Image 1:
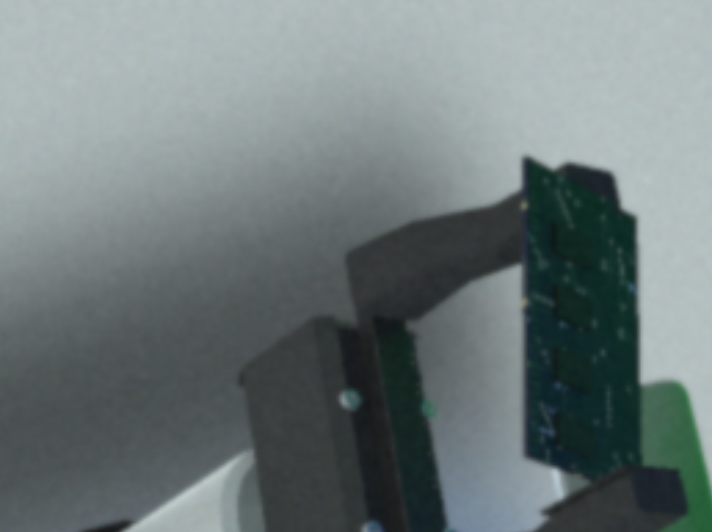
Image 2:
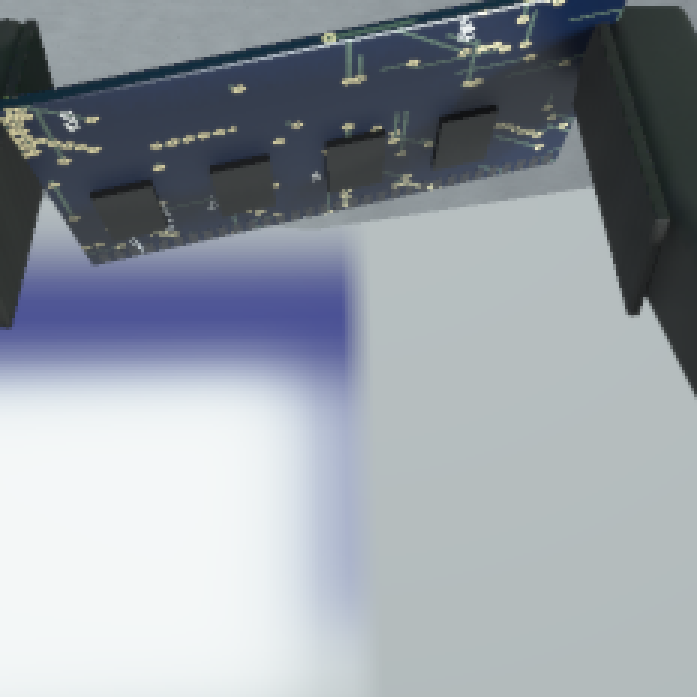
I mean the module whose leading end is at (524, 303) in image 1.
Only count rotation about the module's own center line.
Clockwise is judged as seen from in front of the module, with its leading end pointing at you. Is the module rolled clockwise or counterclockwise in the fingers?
clockwise

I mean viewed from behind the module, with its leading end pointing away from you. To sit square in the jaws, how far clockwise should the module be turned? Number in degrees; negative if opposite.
12

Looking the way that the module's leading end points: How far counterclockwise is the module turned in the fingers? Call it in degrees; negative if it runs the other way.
12
